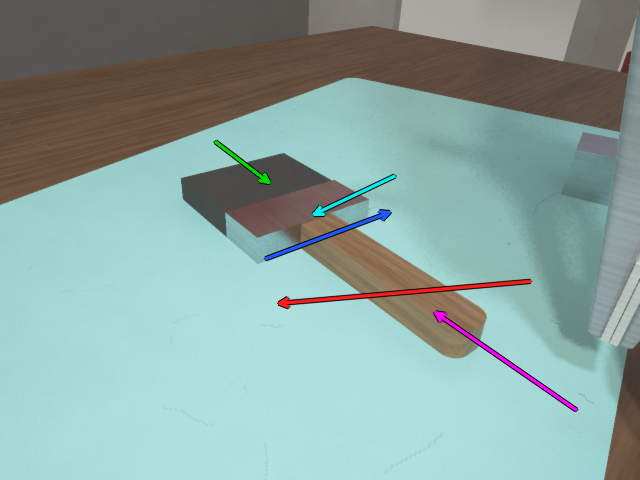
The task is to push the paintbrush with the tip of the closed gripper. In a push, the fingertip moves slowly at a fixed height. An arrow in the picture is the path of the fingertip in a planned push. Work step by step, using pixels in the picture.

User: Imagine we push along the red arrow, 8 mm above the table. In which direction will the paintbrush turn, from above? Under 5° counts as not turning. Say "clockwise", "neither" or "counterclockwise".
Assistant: Center of mass: (303, 221)
Path: (529, 281) to (279, 303)
Looking along the push, its line passes 60 mm left of the center of mass.
Pushing on the left turns it clockwise.
Answer: clockwise
